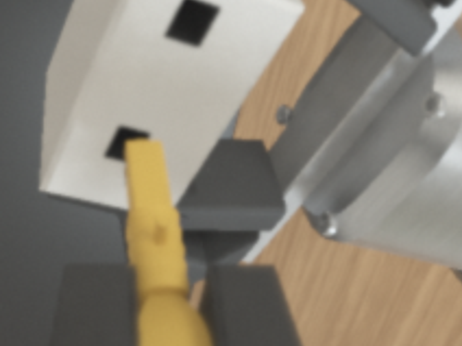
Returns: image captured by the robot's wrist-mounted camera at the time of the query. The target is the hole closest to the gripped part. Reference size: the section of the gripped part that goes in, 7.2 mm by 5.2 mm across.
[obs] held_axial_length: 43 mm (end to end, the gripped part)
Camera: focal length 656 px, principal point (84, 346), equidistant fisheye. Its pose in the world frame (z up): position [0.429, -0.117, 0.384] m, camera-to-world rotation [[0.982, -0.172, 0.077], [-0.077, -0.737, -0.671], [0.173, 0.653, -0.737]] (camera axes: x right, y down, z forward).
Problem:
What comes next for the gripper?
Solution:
Swing the gripped part's tail end 2° left and 2° towards the camera, pivoting on its tip. Turn it 19° clockwise, as seen from its tail end. Shift the gripped part 2.3 mm left and 4.2 mm away from the camera. Then slide it straight in.

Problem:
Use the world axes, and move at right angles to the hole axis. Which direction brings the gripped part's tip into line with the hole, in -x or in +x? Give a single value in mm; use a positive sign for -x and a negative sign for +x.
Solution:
1.8

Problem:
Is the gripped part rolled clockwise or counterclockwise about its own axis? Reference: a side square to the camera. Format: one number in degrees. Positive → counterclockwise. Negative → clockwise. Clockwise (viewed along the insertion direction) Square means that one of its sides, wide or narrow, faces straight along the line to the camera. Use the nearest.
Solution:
-9

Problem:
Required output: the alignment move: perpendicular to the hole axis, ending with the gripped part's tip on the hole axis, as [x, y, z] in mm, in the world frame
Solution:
[-1.8, -4.1, -1.7]

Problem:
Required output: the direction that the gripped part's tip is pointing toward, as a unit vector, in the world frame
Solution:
[0.14, 0.34, -0.93]

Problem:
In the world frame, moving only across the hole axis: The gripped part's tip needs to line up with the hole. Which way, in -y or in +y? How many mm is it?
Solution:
4.1 mm -y
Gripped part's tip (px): (142, 157)
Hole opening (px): (126, 145)
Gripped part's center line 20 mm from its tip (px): (157, 268)
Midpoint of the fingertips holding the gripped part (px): (166, 301)
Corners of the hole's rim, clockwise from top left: (119, 124), (151, 133), (134, 164), (102, 157)
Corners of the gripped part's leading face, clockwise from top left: (126, 140), (162, 139), (158, 173), (124, 173)
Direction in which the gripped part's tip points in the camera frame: [-0.05, -0.88, 0.46]
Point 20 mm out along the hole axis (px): (132, 241)
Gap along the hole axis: 7.4 mm
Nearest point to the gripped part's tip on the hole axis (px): (129, 177)
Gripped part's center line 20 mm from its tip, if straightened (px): (151, 264)
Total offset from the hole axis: 4.8 mm
